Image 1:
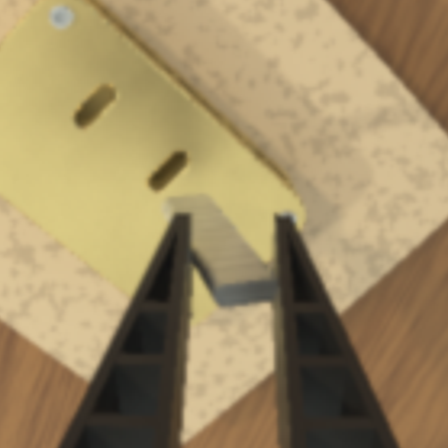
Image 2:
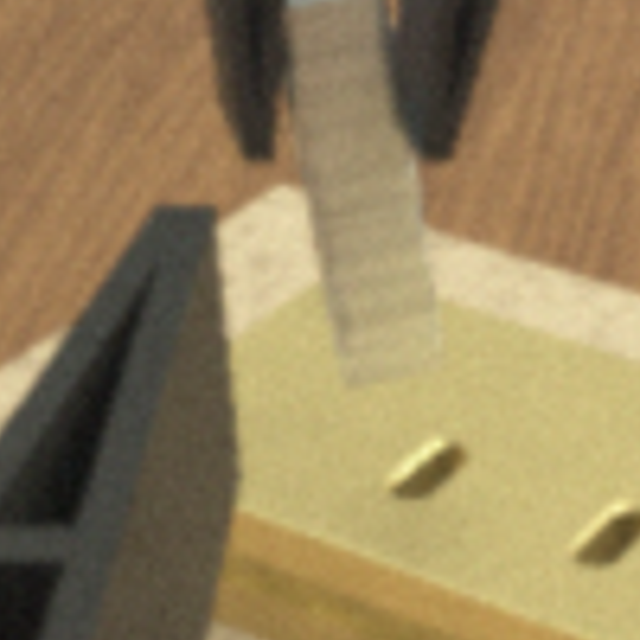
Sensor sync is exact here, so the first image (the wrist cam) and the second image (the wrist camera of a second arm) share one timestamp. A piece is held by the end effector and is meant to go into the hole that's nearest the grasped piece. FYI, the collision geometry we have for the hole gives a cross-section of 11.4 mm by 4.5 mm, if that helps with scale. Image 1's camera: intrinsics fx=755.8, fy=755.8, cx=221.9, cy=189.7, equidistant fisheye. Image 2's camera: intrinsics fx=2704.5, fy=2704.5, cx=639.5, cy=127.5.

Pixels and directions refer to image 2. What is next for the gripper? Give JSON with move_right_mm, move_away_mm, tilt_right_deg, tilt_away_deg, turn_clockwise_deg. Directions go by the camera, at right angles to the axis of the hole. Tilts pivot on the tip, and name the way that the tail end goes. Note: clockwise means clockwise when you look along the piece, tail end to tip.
{"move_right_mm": 3.6, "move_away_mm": -2.3, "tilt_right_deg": 6, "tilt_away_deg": 9, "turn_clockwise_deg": -44}
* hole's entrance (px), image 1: (168, 171)
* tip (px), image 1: (186, 204)
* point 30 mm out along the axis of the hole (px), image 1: (177, 234)
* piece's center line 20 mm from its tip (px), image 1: (209, 236)
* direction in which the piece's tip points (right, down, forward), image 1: [-0.25, -0.28, 0.93]
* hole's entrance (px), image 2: (430, 469)
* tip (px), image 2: (392, 367)
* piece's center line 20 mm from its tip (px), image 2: (365, 211)
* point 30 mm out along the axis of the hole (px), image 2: (425, 213)
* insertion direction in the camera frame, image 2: [-0.02, 0.89, 0.45]
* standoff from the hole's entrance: 11 mm
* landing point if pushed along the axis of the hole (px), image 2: (395, 458)
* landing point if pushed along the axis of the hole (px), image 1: (183, 183)
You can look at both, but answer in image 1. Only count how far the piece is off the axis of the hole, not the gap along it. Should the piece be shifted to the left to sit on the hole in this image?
Yes
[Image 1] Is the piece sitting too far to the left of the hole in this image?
No
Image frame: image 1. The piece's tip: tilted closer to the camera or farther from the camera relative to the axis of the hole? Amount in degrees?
6.5° farther
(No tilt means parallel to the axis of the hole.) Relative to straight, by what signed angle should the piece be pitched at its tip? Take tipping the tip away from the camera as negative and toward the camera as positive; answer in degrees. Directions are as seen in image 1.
+6.5°
